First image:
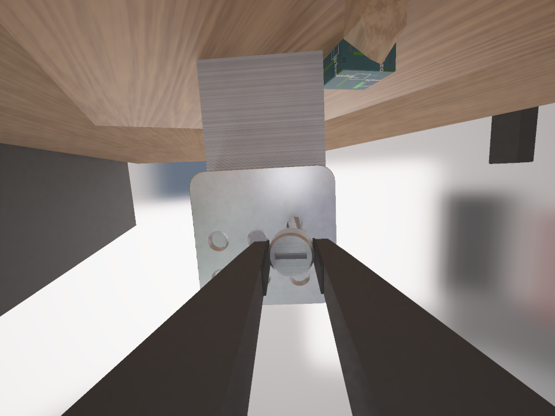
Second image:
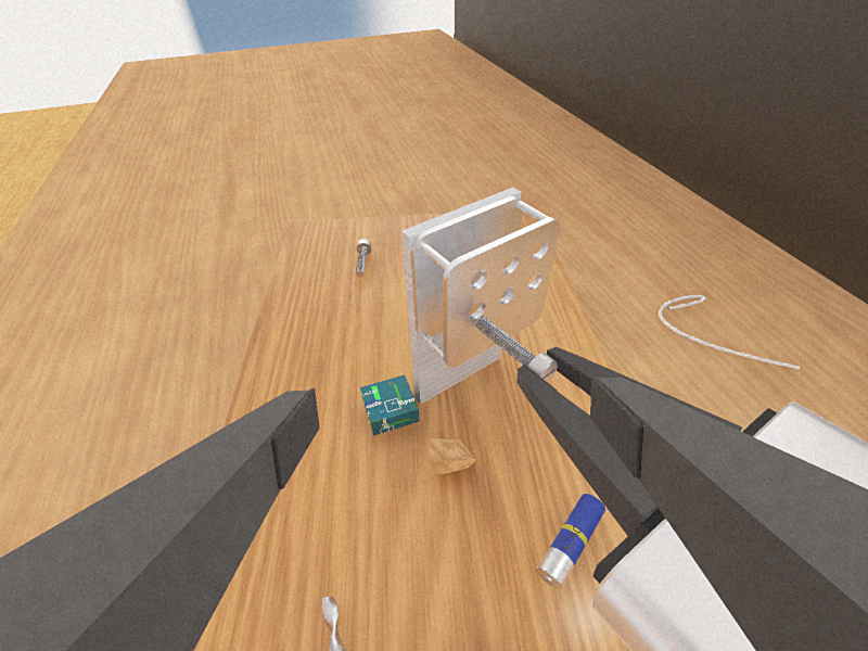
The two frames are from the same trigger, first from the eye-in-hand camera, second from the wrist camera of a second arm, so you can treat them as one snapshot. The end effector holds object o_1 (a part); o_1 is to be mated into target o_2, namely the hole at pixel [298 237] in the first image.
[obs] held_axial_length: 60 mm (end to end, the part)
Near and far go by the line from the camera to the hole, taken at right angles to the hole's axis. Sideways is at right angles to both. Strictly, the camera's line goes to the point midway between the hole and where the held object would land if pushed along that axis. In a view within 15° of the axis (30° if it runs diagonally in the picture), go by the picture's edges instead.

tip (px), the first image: (294, 223)
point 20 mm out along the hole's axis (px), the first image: (299, 247)
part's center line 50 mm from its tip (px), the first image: (291, 248)
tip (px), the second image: (479, 321)
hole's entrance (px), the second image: (477, 311)
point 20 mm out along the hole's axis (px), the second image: (497, 328)
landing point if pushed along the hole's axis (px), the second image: (478, 320)
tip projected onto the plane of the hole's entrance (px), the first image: (294, 223)
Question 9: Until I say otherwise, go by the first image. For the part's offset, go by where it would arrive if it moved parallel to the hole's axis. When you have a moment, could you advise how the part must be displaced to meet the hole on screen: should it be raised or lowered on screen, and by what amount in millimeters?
Lowered, 9.6 mm
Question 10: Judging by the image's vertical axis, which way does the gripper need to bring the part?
Down
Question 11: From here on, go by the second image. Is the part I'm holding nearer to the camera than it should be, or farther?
It's farther than it should be.
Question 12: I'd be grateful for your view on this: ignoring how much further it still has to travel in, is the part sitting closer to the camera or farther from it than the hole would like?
farther
